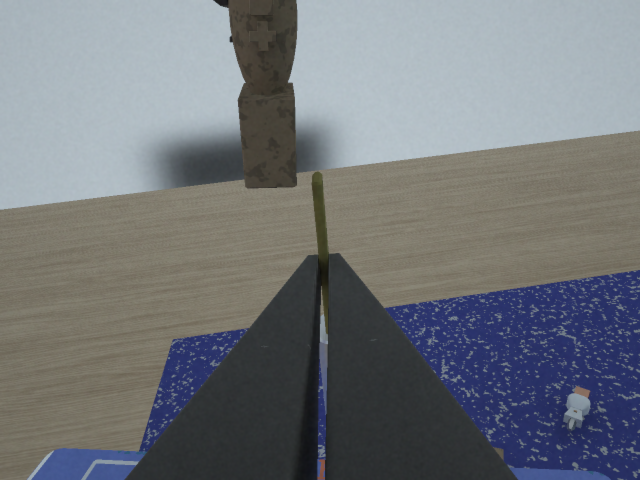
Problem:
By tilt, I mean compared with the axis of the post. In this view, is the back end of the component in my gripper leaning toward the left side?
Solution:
No

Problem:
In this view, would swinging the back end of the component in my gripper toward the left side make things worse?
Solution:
No

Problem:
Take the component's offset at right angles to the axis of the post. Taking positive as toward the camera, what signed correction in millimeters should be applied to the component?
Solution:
-4.4 mm

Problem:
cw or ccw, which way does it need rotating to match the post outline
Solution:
cw

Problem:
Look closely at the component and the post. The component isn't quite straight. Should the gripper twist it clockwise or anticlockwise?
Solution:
clockwise

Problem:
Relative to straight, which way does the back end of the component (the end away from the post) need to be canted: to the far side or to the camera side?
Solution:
Far side

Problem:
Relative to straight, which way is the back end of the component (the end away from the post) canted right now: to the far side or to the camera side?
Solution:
Camera side

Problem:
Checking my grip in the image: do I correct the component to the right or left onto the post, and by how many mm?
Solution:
Right, 10.5 mm
